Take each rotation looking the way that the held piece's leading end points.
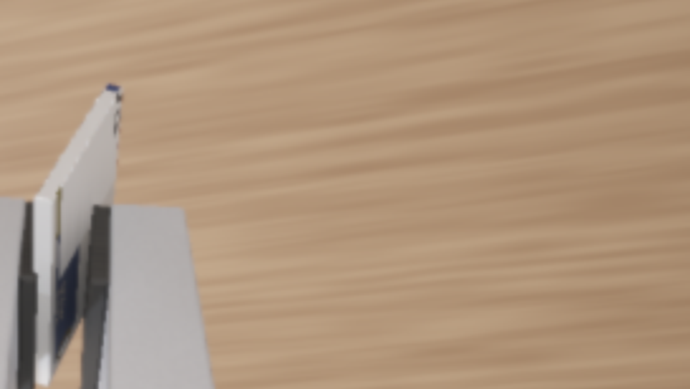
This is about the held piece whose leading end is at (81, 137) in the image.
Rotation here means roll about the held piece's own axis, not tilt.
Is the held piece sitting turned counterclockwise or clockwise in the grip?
Counterclockwise
